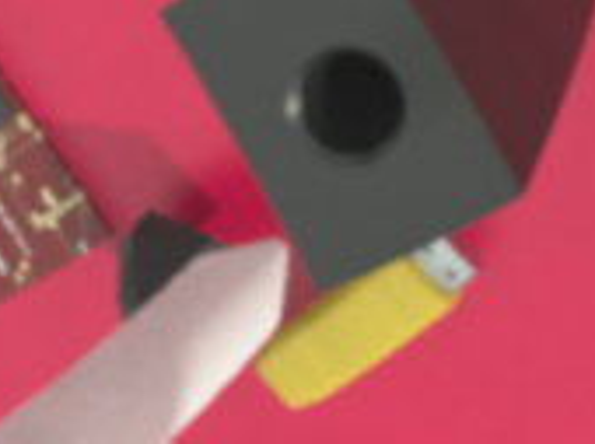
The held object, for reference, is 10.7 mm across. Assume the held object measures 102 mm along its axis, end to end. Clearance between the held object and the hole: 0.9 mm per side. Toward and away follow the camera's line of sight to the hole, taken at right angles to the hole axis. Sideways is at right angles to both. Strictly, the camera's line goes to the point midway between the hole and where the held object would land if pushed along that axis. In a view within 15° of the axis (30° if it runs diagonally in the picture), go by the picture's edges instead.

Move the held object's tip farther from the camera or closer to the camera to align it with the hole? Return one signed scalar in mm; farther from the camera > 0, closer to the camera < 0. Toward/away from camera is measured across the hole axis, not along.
-6.9
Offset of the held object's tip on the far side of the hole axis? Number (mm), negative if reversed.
6.9
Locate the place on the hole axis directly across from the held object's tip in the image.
(282, 177)
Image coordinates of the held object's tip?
(275, 250)
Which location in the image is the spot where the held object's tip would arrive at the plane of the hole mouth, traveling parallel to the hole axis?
(339, 176)
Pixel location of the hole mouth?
(345, 108)
